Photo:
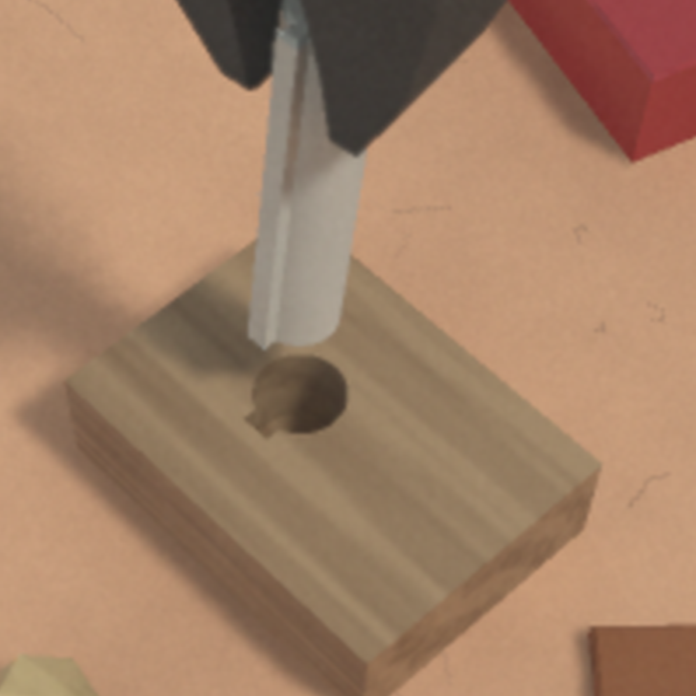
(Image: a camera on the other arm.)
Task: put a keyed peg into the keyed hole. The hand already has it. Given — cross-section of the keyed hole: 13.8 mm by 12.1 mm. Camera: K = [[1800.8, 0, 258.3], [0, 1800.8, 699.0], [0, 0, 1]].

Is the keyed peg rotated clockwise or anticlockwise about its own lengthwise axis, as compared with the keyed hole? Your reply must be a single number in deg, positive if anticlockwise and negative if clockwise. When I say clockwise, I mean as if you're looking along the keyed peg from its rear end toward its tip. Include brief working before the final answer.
Across its tip, its midline runs from [267, 291] to [324, 336]
Matched to the keyed hole, that would run from [269, 289] to [323, 337]
So it's rolled about 4° anticlockwise
So: 4

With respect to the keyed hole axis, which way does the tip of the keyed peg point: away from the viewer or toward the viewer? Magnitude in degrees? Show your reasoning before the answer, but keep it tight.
If it were straight, the keyed peg would be seen about 38° from end-on
It's seen about 40° from end-on
Its rear end leans 40 - 38 = 2° away from the viewer, so its tip points toward the viewer
So: toward, 2°

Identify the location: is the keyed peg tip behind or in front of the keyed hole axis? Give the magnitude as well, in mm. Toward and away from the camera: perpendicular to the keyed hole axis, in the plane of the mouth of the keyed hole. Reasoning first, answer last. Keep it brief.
Tip at [296, 313], keyed hole at [300, 393]
Gap along the axis ≈ 12.0 mm
Pushed straight in, it lands at [295, 373]
Its miss has a component of 20.4 px away from the viewer
Scale that way ≈ 6.59 px/mm
Offset = 20.4 / 6.59 = 3.1 mm
So: behind, 3.1 mm
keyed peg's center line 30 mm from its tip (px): [320, 127]
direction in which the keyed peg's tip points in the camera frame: [-0.07, 0.46, 0.88]
